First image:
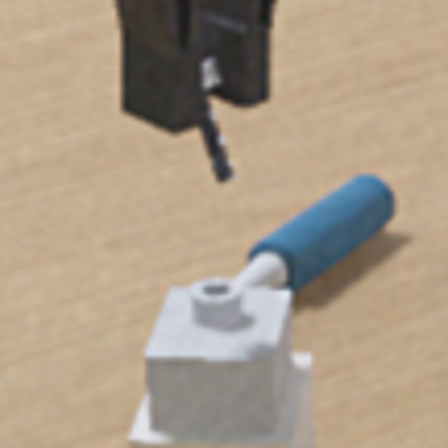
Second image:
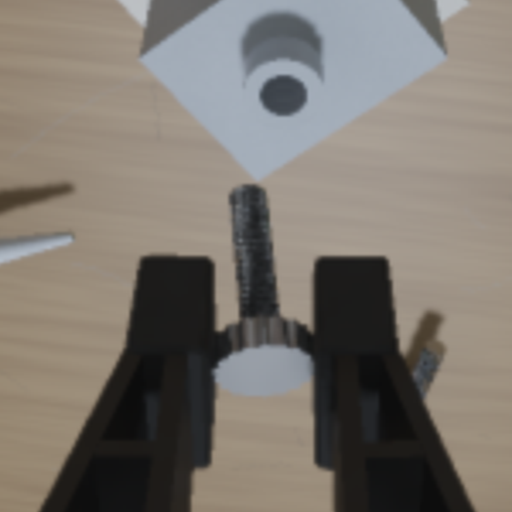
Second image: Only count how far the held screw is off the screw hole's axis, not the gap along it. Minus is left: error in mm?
-4 mm

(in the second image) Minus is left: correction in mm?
4 mm

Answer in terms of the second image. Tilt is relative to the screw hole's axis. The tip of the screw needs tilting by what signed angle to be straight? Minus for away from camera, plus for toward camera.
-17.0°

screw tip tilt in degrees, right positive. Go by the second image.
-5.8
